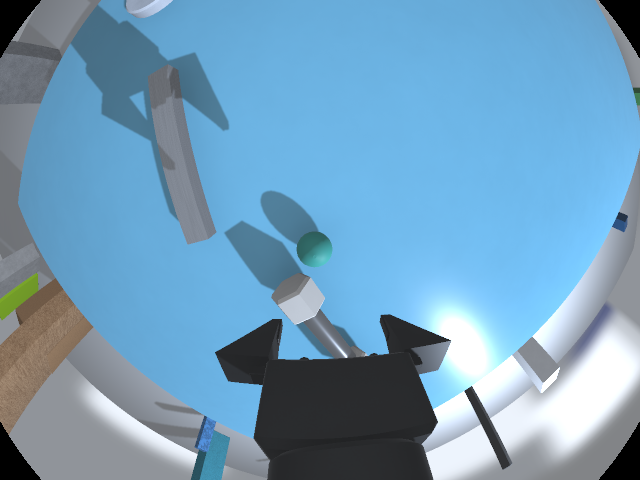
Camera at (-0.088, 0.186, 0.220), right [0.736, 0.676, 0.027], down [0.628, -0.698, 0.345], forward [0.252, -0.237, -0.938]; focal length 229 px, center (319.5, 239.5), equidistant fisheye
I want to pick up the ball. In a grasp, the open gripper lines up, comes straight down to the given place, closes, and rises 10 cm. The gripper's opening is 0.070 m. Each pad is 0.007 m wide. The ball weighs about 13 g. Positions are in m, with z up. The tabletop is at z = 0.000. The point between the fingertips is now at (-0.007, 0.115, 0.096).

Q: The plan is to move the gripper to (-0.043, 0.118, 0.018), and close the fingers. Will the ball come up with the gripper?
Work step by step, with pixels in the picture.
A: Open fingertips: (264, 247) and (337, 245)
Their height above the table: 0.018 m
Way in: clear.
The fingers overlap it by 0.016 m from their tips.
Width at the pads: 0.033 m
Once gripped, the pads press on it about 15° from head-on.
Weight: about 13 g
Center of mass: (314, 249), 0.004 m horizontally from the middle of where it's gripped
The pads can hold that.
Answer: Yes

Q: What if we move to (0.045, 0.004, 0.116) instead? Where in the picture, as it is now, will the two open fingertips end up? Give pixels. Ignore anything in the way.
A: (256, 416) and (327, 418)

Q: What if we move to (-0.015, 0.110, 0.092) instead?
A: (270, 317) and (366, 314)
